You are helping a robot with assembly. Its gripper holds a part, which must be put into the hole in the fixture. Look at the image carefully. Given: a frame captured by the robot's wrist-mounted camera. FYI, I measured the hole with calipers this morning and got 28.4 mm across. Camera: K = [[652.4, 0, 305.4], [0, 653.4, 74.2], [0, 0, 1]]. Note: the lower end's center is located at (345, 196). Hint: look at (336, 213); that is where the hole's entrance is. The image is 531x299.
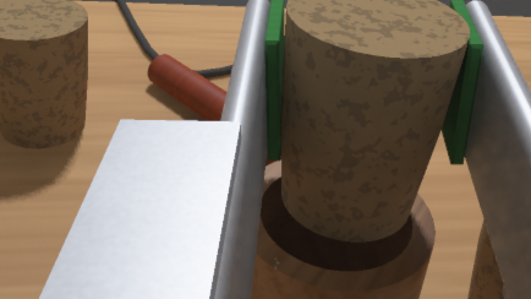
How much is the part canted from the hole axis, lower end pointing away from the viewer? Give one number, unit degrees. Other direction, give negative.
-1
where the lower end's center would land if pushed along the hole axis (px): (344, 202)
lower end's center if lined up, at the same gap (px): (337, 206)
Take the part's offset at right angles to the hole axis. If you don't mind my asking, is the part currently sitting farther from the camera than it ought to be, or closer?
farther
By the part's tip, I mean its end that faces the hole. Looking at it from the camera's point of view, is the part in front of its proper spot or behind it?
behind
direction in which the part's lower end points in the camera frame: [-0.11, 0.87, 0.47]
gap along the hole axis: 1.6 mm
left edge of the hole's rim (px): (261, 198)
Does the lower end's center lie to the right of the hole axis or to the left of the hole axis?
right
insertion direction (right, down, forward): [-0.11, 0.87, 0.49]
